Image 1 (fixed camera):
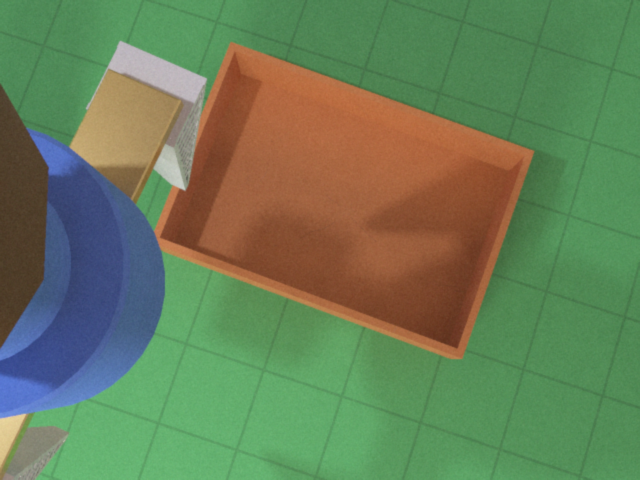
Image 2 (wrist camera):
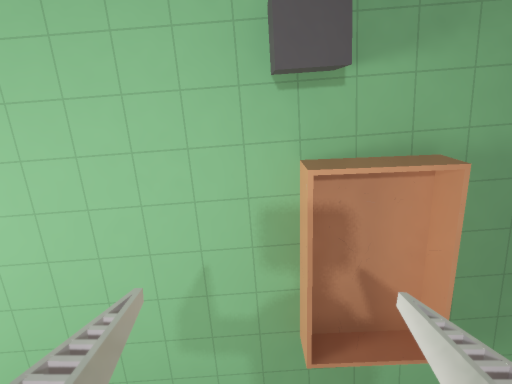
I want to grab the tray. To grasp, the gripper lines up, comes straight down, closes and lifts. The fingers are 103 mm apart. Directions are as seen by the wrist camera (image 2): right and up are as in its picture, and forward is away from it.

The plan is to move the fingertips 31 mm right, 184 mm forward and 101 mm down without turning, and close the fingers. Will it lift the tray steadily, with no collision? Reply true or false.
false

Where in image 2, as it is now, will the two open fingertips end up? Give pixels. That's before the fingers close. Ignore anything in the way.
[241, 340] and [348, 342]

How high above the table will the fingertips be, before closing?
8 mm
